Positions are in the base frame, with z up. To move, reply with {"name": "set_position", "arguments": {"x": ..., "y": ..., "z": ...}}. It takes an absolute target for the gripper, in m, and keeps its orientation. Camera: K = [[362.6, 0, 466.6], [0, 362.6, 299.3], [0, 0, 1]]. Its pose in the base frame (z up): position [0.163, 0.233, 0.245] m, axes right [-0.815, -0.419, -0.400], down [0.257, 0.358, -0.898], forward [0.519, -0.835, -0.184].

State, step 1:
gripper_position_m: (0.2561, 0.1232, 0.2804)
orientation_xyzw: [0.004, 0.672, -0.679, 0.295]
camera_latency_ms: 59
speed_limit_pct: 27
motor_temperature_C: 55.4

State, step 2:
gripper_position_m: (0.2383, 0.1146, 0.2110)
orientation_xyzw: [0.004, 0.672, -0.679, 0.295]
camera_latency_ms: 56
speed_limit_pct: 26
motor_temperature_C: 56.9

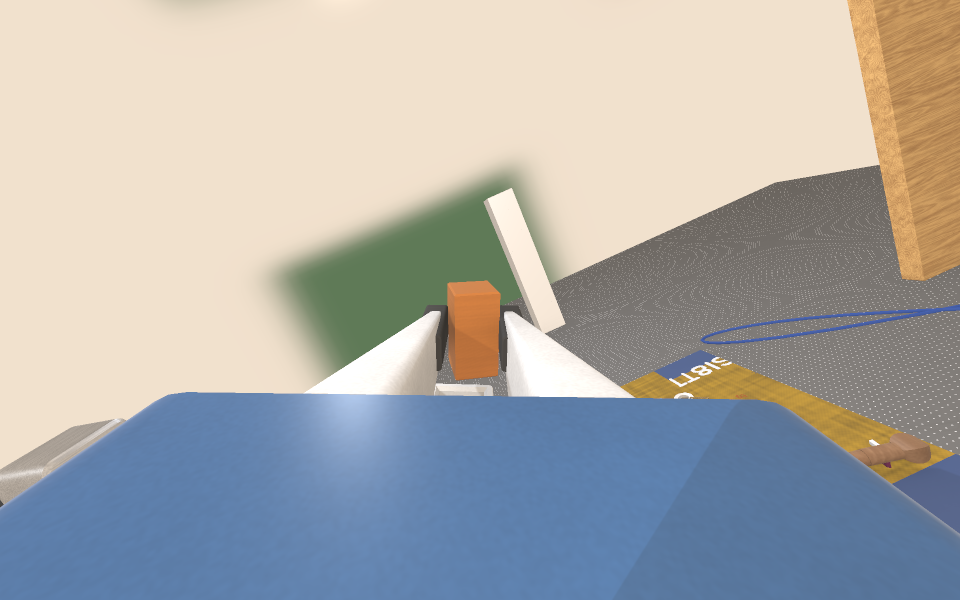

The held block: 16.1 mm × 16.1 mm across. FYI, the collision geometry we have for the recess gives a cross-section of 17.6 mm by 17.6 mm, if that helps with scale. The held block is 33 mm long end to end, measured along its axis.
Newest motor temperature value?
56.9 C
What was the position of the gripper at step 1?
(0.2561, 0.1232, 0.2804)
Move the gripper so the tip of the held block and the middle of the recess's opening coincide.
{"name": "set_position", "arguments": {"x": 0.2405, "y": 0.1268, "z": 0.2047}}
